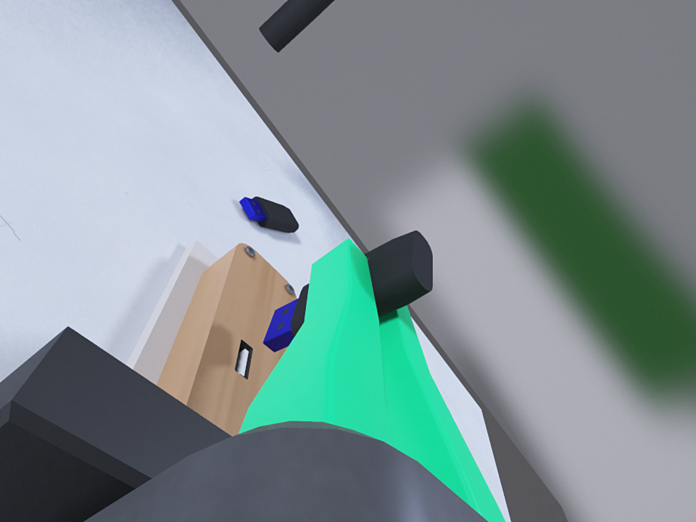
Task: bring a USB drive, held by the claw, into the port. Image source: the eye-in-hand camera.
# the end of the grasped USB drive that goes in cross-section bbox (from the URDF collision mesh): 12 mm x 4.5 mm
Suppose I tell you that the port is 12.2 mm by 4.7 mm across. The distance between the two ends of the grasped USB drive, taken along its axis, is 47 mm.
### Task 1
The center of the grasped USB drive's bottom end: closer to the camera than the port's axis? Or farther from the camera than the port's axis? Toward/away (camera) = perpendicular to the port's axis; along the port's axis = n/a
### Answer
Farther
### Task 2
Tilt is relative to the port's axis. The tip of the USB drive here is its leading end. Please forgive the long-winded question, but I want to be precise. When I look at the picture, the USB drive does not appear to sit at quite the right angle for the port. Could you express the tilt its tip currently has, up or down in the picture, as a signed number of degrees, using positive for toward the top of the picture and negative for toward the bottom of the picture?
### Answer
+7.1°
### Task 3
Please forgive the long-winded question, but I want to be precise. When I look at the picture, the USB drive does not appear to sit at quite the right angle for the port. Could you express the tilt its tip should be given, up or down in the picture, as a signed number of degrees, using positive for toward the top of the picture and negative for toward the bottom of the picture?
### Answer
-7.1°
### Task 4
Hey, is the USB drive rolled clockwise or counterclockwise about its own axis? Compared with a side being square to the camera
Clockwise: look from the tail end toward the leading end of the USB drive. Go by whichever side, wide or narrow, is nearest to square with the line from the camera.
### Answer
Counterclockwise
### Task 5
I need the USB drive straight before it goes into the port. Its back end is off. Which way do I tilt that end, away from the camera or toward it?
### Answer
Away from the camera.
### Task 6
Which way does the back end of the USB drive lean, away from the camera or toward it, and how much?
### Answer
Toward the camera, 14.3 degrees.
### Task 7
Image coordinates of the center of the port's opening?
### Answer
[244, 358]
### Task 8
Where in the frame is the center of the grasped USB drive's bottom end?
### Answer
[274, 330]
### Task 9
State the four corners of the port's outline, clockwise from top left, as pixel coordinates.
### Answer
[241, 338], [253, 348], [247, 380], [234, 370]
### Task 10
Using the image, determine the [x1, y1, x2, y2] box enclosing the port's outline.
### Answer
[234, 338, 253, 380]
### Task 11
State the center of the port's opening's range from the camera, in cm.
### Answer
12.5 cm
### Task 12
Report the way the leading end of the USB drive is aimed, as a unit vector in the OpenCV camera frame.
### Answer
[-0.77, 0.41, 0.49]
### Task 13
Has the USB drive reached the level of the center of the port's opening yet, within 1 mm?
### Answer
No
